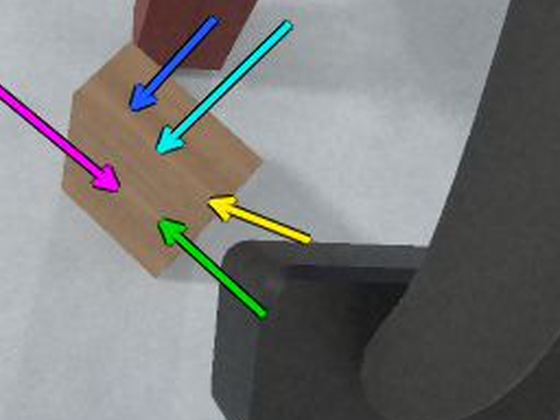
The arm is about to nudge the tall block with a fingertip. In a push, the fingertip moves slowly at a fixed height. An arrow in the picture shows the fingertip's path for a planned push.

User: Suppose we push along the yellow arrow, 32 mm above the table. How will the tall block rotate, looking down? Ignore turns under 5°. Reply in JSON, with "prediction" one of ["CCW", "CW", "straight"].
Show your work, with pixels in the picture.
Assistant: The push goes from (307, 239) to (213, 202).
In the picture, it goes mostly left.
The center of mass is at (144, 177).
The push's line passes through the center of mass.
Pushing left, through the center of mass, slides it with almost no turn.
Answer: {"prediction": "straight"}
